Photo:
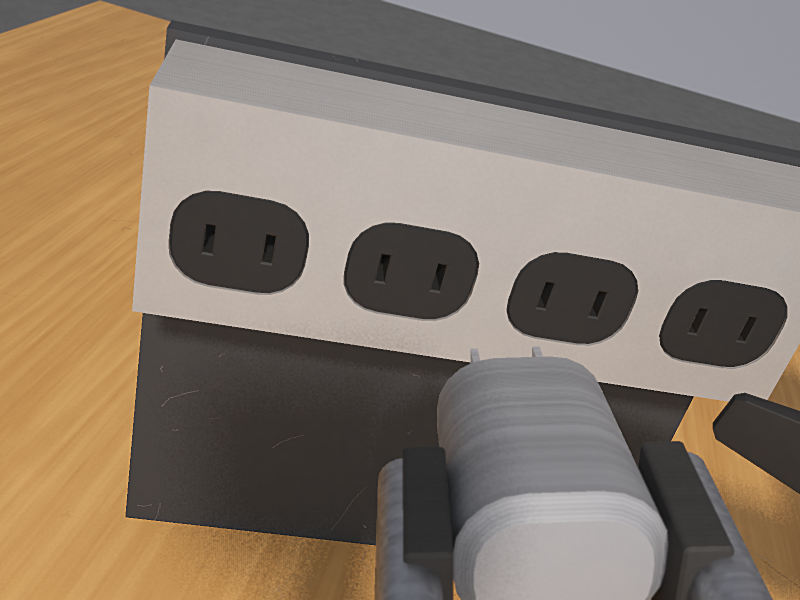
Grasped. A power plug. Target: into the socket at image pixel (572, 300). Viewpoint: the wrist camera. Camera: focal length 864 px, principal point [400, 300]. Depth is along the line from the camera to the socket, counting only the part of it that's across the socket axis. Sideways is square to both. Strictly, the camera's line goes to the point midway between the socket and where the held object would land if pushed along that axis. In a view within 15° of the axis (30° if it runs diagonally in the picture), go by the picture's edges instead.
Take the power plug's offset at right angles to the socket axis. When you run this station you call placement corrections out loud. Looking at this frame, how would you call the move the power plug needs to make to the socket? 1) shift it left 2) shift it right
2
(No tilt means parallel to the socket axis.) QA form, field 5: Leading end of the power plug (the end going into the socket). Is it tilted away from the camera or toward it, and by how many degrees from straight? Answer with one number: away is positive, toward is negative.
9°
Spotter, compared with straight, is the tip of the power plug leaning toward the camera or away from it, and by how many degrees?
Away from the camera, 9°
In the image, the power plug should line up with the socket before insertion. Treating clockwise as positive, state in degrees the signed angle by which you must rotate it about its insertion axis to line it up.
+14°
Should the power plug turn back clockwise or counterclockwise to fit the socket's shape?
clockwise
